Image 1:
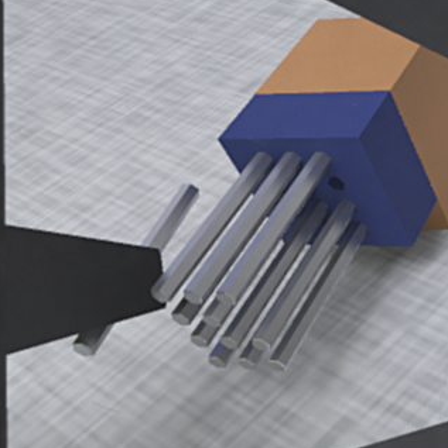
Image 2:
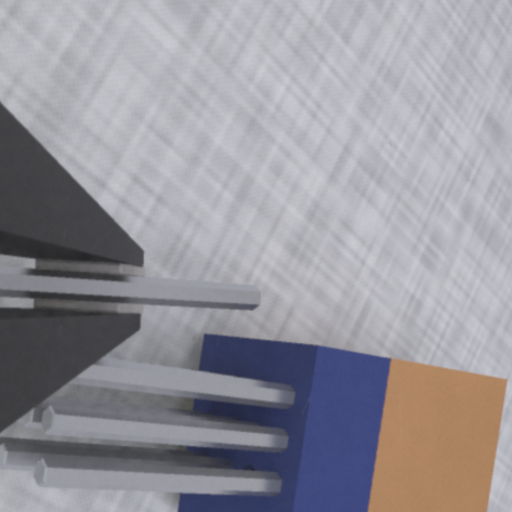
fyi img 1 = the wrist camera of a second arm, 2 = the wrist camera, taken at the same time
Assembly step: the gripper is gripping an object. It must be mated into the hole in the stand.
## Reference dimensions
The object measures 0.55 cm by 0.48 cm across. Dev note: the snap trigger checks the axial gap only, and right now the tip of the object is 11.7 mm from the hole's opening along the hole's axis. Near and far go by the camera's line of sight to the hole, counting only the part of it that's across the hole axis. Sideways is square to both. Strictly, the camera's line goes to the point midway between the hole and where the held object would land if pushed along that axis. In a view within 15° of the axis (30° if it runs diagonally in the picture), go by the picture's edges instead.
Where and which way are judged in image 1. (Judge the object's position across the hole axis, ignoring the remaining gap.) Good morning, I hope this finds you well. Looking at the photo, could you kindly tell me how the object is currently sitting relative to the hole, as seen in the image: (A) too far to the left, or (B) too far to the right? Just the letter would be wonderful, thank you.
A
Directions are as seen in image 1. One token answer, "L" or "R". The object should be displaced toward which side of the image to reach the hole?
R
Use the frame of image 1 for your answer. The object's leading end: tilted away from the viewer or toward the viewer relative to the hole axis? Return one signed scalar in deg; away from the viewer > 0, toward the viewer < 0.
+5
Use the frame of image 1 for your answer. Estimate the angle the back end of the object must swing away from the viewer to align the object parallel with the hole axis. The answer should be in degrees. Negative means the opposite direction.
+5
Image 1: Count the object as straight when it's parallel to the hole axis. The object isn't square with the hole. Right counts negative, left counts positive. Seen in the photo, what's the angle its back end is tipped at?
-4°
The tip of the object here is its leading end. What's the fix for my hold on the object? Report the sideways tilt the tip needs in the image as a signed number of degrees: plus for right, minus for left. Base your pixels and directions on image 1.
4°
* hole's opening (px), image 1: (335,183)
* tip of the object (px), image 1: (191,189)
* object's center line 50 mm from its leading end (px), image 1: (110,309)
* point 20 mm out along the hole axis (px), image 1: (306,227)
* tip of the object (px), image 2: (254,298)
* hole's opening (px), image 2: (248,476)
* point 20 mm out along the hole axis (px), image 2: (178,472)
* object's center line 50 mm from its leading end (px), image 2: (44,284)
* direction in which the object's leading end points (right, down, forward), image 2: [0.80, -0.01, 0.60]
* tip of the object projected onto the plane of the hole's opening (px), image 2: (294,306)
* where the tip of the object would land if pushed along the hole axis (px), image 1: (211,165)
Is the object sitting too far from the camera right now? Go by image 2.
No
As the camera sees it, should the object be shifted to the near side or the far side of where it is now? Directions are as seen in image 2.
the far side
